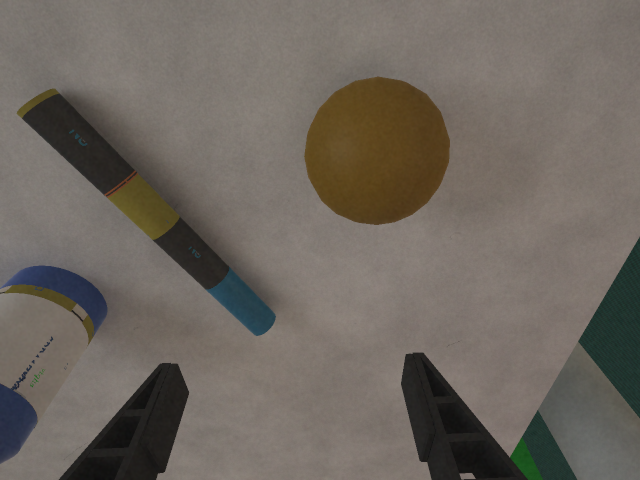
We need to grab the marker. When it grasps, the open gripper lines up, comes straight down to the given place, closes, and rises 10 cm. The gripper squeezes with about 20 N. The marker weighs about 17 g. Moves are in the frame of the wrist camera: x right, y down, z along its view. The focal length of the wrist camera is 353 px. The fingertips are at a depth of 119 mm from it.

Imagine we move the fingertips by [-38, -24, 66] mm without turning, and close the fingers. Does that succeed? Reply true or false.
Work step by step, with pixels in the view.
Open fingertips: [160, 282] and [300, 277]
Their height above the table: 4 mm
Way in: clear.
The fingers overlap it by 13 mm from their tips.
Width at the pads: 27 mm
Once gripped, the pads press on it head-on.
Weight: about 17 g
Center of mass: [174, 235], 34 mm horizontally from the middle of where it's gripped
The pads can hold that.
Answer: true
